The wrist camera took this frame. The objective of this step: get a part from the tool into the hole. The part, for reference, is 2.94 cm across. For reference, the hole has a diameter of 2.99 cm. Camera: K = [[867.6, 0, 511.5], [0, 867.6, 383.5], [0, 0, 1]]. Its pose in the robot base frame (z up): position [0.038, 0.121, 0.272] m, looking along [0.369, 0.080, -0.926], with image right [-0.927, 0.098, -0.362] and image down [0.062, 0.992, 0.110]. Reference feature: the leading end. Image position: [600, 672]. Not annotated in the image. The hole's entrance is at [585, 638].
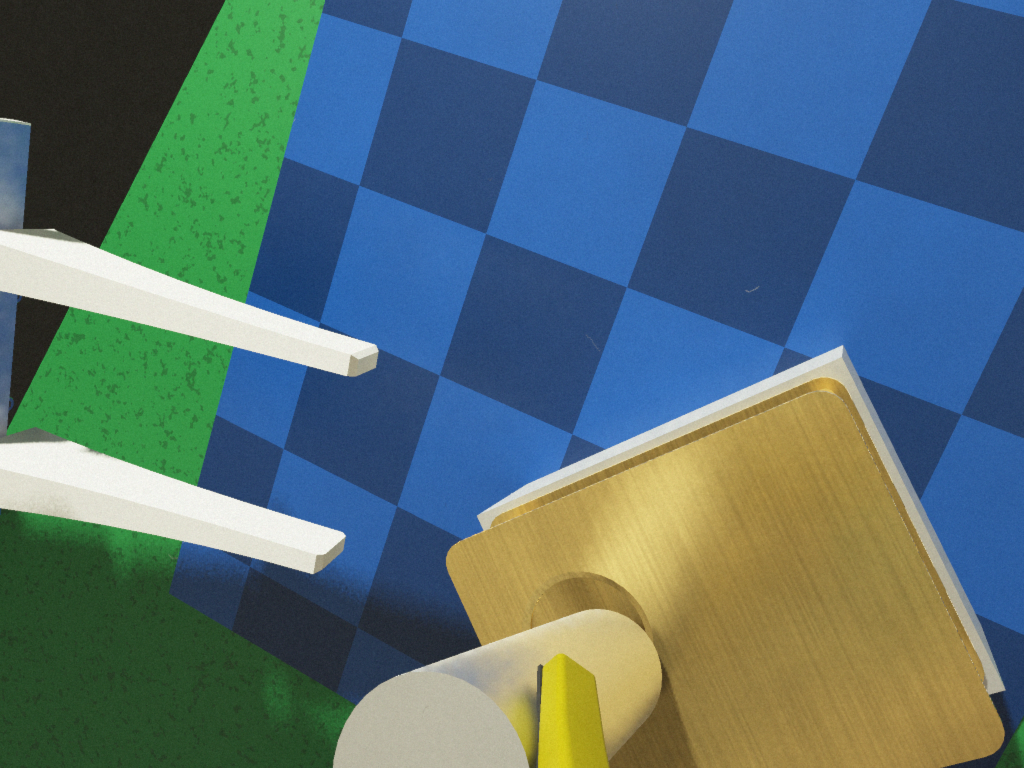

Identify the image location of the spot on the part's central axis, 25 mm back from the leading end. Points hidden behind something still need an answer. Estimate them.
[572, 690]

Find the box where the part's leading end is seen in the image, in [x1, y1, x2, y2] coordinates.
[541, 609, 661, 737]

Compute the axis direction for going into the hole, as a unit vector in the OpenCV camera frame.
[0.36, -0.11, 0.93]

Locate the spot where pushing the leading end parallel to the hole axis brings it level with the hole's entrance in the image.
[606, 662]

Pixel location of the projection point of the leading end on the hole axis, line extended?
[579, 647]

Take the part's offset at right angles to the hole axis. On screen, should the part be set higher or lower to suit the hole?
higher

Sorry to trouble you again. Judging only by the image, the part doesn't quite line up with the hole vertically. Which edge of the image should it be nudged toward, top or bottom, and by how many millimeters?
Top, 5.5 mm

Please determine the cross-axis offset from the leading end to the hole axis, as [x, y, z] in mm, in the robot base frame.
[4.7, -6.0, 0.0]

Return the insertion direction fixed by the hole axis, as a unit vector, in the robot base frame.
[0.00, 0.00, -1.00]

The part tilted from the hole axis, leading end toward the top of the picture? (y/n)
no

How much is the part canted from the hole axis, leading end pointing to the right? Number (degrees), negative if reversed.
-1

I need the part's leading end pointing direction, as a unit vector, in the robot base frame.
[0.05, 0.26, -0.96]
